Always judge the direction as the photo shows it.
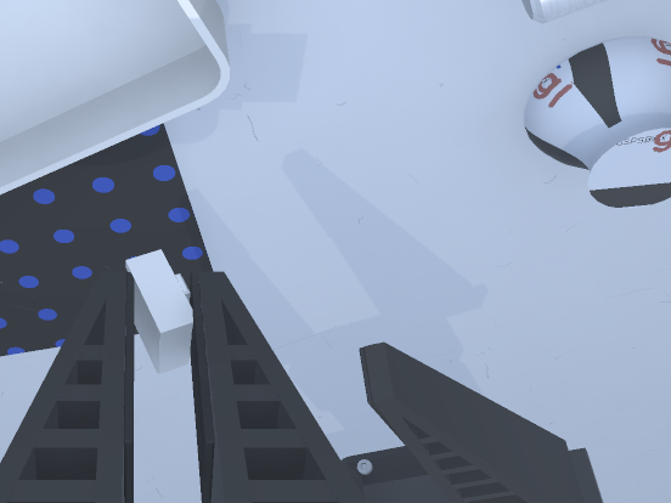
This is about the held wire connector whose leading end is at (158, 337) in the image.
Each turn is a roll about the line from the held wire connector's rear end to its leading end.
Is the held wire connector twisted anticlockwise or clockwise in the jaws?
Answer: anticlockwise
